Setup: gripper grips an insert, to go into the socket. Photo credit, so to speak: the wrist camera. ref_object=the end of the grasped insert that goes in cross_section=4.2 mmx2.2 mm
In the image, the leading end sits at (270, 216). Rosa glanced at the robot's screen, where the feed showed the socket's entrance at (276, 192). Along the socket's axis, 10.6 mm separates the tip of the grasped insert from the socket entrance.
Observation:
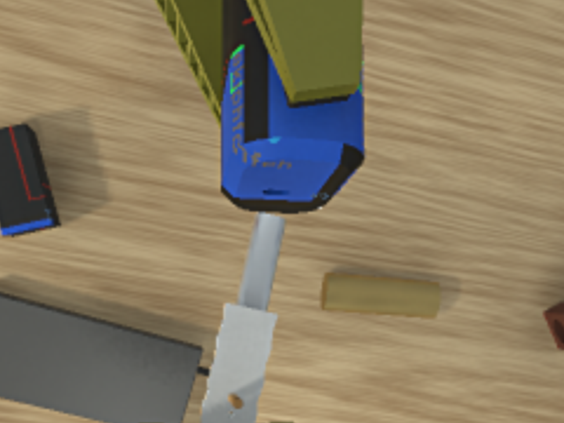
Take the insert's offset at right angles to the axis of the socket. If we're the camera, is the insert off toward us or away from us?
toward us

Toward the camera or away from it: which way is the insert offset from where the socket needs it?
Toward

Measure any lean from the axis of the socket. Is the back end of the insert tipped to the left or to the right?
left

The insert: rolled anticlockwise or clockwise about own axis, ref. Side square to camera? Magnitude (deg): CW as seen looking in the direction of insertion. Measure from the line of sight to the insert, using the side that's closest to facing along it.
Unclear from this view: probably between 9 deg clockwise and 25 deg anticlockwise. A closer look or another angle would help.

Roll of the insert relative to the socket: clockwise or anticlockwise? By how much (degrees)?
Hard to tell from this view: probably between 3 deg clockwise and 31 deg anticlockwise. I'd look again from closer, or from another side.
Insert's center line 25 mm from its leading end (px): (229, 409)
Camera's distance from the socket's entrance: 10.2 cm
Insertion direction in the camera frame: [0.00, -0.99, 0.13]
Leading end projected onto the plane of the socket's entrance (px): (270, 138)
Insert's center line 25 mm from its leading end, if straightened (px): (271, 414)
